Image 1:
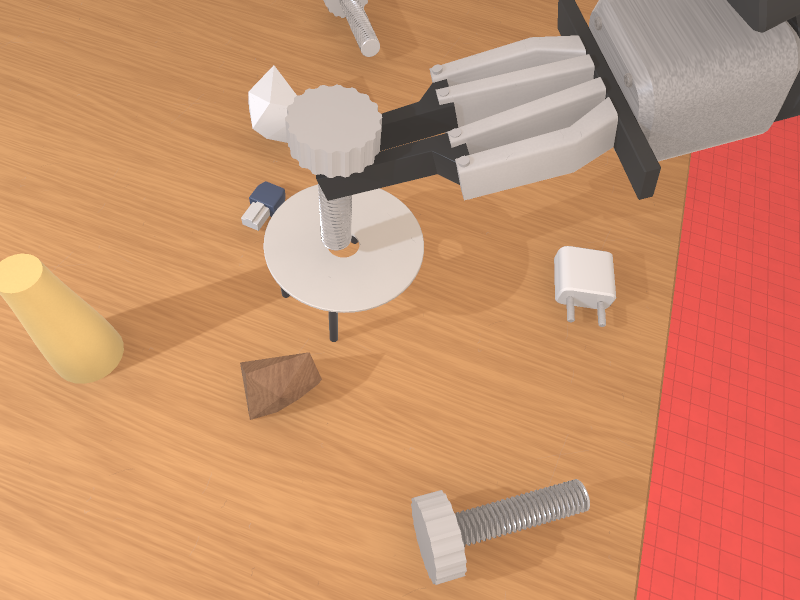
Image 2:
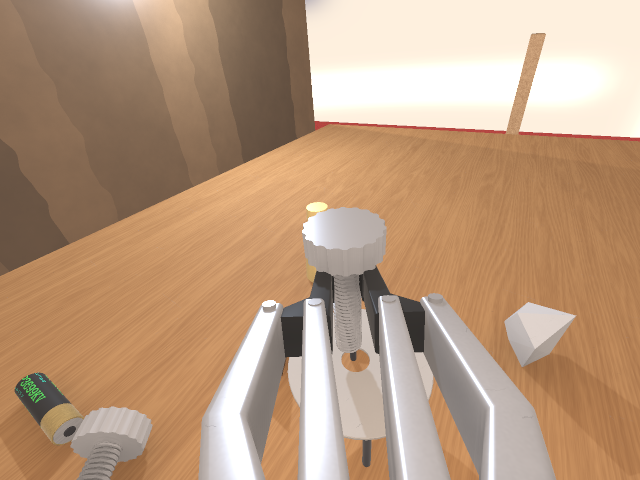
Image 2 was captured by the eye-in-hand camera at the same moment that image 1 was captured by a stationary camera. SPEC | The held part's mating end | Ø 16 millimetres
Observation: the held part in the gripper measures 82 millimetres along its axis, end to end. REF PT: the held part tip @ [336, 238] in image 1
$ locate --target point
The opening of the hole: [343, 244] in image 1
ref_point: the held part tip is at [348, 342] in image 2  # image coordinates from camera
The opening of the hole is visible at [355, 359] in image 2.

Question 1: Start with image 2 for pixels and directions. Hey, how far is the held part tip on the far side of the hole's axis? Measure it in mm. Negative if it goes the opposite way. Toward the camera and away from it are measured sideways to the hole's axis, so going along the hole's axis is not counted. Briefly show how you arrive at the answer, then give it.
Image 2: tip at [348, 342], hole at [355, 359]
Image 1: tip at [336, 238], hole at [343, 244]
Let g be the gap along the axis, d the offset away from image 2's camera, and s the offset to the right in image 2
s ≈ -3.8 mm
In image 2 it looks 9.2 mm out along the axis: 0.58 g + 0.81 d + 0.01 s = 9.2
In image 1 it looks -3.7 mm across the axis (right is positive): -1.0 d - 0.07 s = -3.7
Solving: g = 10.4 mm, d = 4.0 mm
Answer: 4.0

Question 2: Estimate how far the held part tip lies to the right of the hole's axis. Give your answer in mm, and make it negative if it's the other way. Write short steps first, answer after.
Tip at [348, 342], hole at [355, 359]
Gap along the axis ≈ 10.4 mm
Pushed straight in, it lands at [349, 353]
Its miss has a component of 6.1 px left
Scale that way ≈ 1.62 px/mm
Offset = 6.1 / 1.62 = 3.8 mm
Answer: -3.8
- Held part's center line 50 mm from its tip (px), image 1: [335, 172]
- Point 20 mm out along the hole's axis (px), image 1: [343, 221]
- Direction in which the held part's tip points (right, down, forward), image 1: [-0.09, 0.50, 0.86]
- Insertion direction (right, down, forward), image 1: [-0.09, 0.50, 0.86]
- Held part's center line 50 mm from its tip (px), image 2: [346, 279]
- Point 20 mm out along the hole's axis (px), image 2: [355, 337]
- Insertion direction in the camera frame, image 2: [0.06, 0.83, 0.55]
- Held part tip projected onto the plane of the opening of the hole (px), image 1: [336, 250]
